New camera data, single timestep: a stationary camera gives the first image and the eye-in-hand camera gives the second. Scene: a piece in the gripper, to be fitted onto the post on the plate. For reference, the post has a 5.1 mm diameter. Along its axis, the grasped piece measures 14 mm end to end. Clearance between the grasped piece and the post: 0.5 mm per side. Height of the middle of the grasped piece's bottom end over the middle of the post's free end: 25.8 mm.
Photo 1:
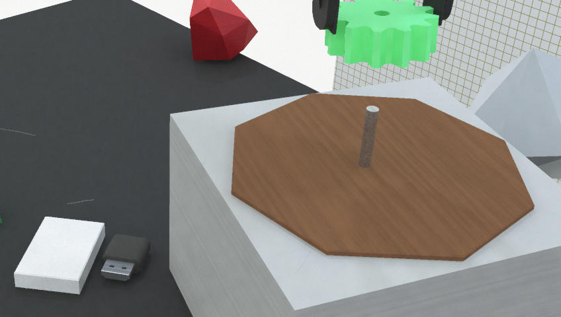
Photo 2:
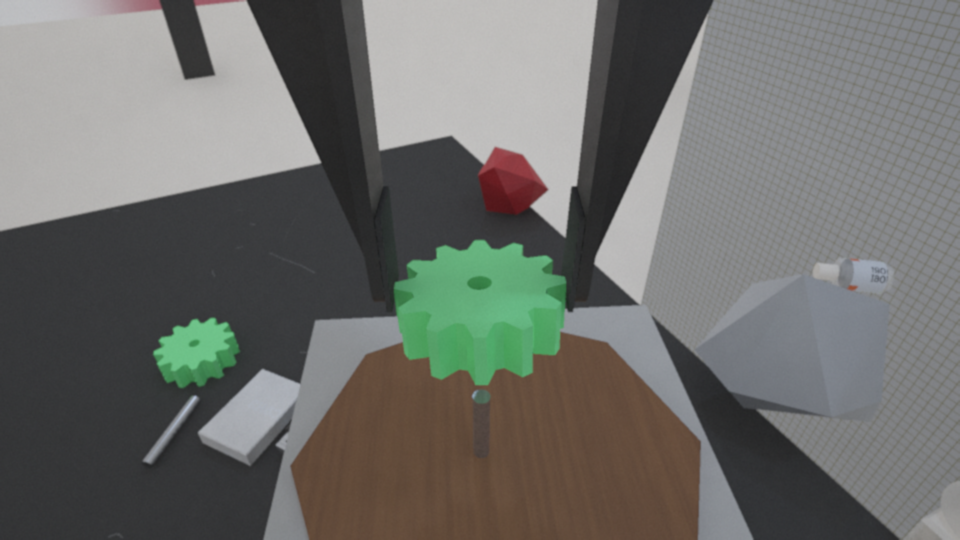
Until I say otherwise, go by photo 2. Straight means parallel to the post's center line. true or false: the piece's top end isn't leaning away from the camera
false
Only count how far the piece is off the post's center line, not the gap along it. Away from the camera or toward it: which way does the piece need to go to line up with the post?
toward
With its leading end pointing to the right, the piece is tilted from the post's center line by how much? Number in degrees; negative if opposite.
2
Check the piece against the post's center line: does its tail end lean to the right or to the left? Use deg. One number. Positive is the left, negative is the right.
2
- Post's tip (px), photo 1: (372,108)
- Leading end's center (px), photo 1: (379,47)
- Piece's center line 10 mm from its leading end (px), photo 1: (381,22)
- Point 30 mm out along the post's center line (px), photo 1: (382,39)
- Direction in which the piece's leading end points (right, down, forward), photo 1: [0.00, 0.88, 0.47]
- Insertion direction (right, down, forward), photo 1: [-0.07, 0.84, 0.53]
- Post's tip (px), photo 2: (481,396)
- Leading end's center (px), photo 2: (481,327)
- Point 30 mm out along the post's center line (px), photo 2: (481,318)
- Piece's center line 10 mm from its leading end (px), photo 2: (480,295)
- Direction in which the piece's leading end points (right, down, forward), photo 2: [0.04, 0.84, 0.54]
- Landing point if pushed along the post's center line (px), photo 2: (481,393)
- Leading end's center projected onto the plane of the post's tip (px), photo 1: (371,107)
